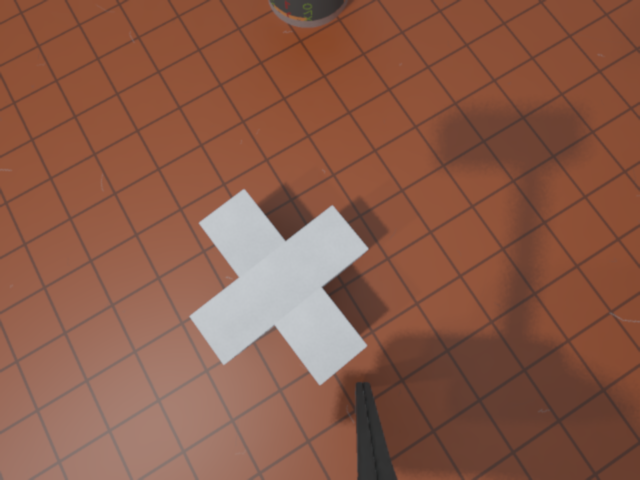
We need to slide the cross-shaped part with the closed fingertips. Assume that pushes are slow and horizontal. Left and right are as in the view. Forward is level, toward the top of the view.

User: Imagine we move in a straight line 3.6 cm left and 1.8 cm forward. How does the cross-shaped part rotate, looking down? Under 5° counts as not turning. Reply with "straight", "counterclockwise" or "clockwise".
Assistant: clockwise
